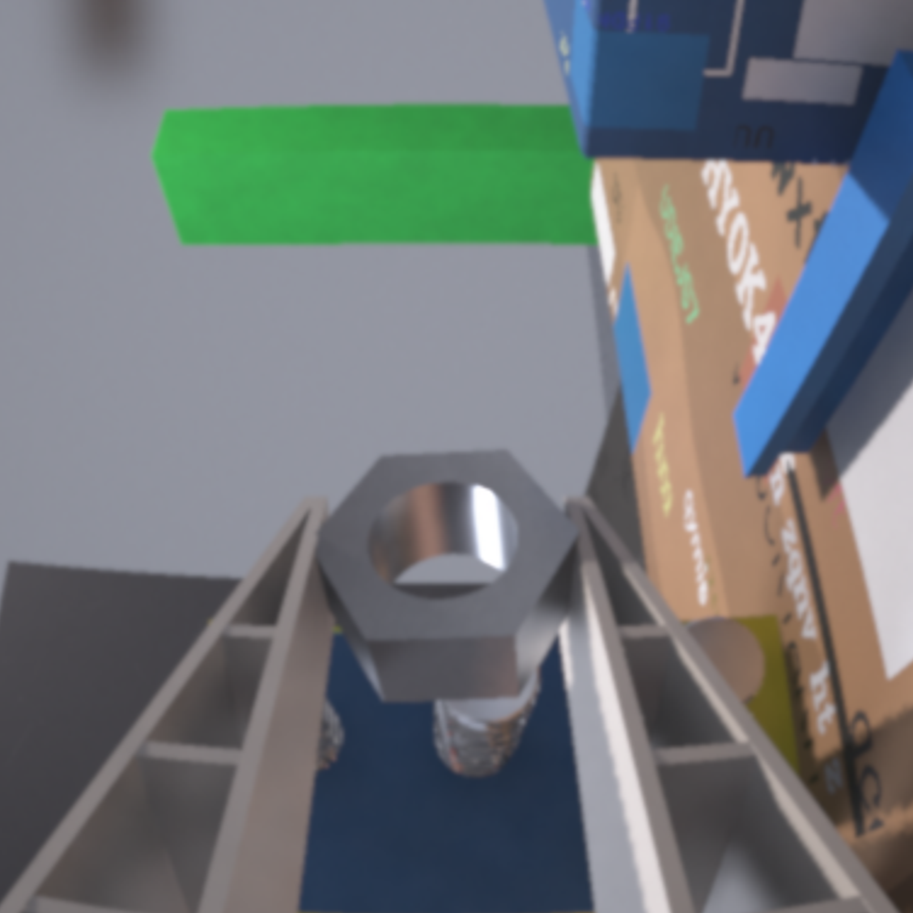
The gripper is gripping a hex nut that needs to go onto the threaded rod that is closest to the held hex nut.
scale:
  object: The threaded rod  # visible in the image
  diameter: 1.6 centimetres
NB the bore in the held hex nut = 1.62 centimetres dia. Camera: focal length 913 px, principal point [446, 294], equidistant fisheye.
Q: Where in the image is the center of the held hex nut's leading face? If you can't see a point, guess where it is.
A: [452, 607]
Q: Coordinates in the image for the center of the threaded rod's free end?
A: [487, 673]
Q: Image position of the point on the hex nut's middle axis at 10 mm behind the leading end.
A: [445, 557]
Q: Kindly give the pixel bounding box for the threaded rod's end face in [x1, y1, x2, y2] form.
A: [437, 627, 536, 719]
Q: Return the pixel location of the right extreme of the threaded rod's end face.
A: [536, 676]
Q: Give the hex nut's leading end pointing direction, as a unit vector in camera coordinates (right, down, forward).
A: [0.08, 0.80, 0.59]
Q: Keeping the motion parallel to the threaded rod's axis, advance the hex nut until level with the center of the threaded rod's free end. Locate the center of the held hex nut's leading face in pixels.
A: [450, 668]
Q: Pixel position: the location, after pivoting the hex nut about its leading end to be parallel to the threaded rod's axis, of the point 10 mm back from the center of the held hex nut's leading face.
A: [452, 578]
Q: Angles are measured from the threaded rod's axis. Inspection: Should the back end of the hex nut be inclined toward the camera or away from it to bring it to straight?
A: The back end should be inclined 14° toward the camera.
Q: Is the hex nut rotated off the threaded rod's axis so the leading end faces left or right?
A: right
